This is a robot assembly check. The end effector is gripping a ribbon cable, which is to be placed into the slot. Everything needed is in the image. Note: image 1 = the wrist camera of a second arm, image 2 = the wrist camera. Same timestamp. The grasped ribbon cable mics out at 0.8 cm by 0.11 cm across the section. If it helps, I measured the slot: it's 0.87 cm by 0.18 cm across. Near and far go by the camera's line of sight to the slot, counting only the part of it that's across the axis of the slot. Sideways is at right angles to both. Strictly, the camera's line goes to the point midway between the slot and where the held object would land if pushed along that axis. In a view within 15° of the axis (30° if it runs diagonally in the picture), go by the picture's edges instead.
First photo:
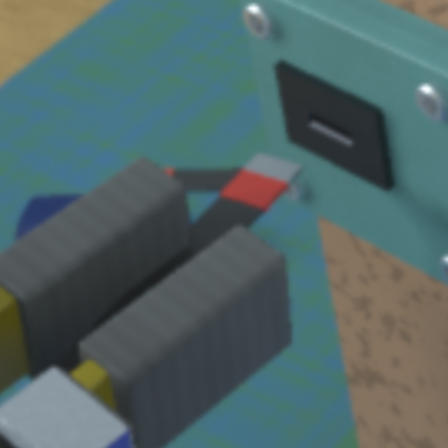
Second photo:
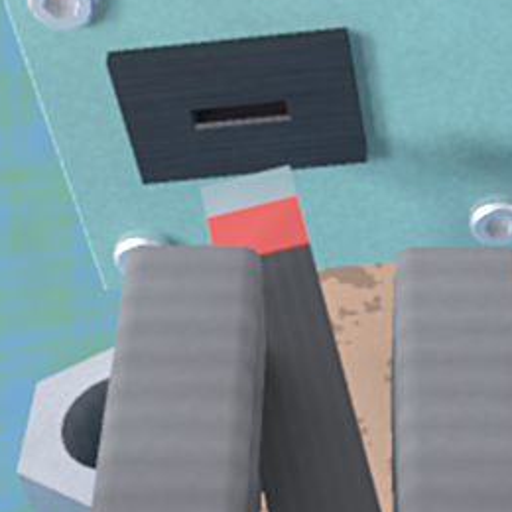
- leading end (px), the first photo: [281, 162]
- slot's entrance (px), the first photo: [329, 128]
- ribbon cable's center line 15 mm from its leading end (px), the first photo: [221, 225]
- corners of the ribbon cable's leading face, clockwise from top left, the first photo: [259, 153], [302, 165], [303, 171], [260, 158]
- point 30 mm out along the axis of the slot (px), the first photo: [182, 238]
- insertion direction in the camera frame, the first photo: [0.63, -0.44, 0.64]
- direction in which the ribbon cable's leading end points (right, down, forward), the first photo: [0.46, -0.49, 0.74]
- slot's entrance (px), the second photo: [240, 114]
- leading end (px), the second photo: [245, 180]
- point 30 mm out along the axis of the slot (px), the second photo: [224, 355]
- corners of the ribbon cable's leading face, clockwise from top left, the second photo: [200, 187], [289, 165], [291, 174], [202, 196]
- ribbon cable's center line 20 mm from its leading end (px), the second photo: [284, 343]
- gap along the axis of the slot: 11.2 mm
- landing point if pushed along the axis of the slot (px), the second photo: [251, 99]
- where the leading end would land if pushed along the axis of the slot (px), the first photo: [334, 122]
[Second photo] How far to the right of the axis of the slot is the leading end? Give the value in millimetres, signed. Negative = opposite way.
+0.8
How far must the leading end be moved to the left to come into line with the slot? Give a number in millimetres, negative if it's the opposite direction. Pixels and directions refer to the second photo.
+0.8
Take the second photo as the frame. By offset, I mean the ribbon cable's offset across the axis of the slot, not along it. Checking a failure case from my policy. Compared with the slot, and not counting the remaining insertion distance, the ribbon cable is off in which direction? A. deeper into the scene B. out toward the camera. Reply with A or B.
B
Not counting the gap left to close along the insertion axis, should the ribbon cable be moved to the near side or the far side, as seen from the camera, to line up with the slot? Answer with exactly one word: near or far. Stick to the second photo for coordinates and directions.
far
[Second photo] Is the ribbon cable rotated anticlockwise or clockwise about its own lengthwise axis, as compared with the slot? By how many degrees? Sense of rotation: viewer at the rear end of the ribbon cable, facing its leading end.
anticlockwise, 1.1°
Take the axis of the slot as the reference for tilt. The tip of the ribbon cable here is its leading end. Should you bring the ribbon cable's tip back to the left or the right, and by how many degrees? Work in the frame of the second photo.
The right, 11.0°
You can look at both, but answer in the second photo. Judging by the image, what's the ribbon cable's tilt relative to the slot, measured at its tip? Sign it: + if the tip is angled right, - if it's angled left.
-11.0°
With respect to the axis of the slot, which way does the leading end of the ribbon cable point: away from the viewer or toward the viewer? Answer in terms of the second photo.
away
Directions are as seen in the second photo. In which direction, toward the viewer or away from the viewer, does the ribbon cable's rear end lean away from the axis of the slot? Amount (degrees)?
toward, 2.4°
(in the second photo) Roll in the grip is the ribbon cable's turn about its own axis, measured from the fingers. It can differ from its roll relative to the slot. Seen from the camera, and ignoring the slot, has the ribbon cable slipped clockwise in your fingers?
No
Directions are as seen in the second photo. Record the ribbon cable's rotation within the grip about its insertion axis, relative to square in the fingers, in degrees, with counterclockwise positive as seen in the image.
+9.1°
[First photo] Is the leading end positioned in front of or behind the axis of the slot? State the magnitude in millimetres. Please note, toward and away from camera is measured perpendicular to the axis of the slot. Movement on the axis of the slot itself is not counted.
in front, 2.1 mm
